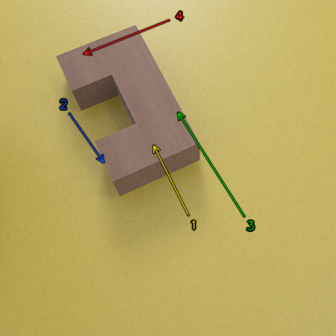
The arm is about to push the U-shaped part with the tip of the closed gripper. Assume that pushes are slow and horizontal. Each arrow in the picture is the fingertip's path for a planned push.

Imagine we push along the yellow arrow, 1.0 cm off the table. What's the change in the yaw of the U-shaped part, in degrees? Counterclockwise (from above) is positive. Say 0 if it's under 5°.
0
